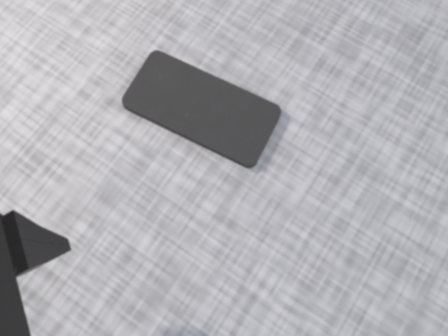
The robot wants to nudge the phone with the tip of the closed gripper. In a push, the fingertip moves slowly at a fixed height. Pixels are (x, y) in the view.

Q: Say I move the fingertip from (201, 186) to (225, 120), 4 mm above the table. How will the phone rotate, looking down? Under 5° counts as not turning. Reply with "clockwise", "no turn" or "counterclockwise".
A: counterclockwise
